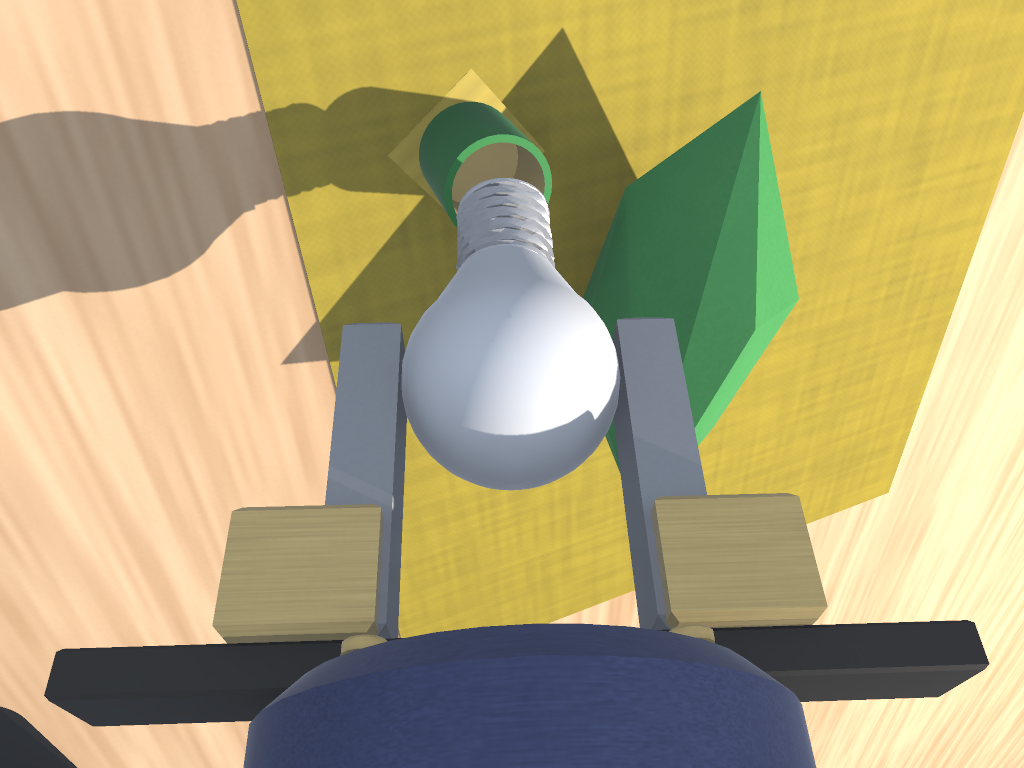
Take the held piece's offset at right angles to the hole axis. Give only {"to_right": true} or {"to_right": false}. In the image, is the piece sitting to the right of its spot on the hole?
{"to_right": false}

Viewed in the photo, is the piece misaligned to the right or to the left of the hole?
Left

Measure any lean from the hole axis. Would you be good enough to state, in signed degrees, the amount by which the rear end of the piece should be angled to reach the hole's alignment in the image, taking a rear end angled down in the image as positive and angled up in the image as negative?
-21°

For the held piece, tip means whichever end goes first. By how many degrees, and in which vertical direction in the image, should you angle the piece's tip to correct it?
21° down

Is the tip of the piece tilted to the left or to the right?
The tip is tilted to the right.

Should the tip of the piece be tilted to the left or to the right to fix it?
The tip should be tilted to the left.

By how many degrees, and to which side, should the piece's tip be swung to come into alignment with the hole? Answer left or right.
14 degrees, left

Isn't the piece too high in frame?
No
